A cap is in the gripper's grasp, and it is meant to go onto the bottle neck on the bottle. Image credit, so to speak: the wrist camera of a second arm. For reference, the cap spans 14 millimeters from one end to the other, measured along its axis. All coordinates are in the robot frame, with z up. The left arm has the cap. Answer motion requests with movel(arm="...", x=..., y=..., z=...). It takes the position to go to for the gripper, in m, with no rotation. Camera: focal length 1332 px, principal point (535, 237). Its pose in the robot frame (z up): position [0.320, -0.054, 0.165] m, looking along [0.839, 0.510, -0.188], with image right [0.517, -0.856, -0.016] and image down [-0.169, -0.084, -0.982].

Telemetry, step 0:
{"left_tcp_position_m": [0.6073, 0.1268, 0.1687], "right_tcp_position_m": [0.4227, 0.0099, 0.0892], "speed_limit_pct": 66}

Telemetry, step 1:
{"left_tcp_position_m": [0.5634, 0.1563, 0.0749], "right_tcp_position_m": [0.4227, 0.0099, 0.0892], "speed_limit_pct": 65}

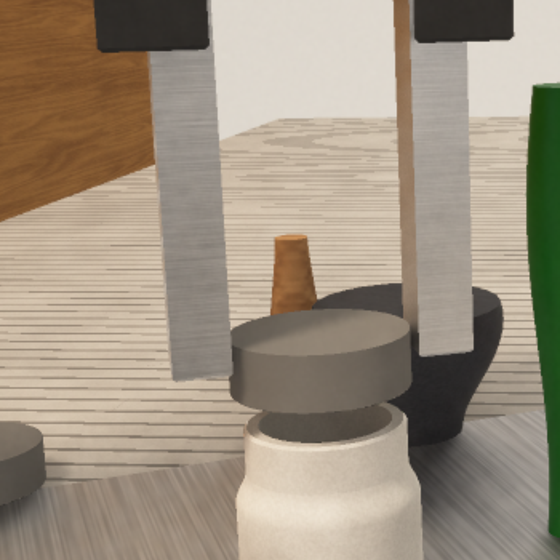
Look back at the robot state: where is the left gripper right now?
[0.5634, 0.1563, 0.0749]
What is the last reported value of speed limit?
65%
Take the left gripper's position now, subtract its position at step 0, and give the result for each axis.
[-0.0439, 0.0295, -0.0938]
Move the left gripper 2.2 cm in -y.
movel(arm="left", x=0.5634, y=0.1343, z=0.0749)
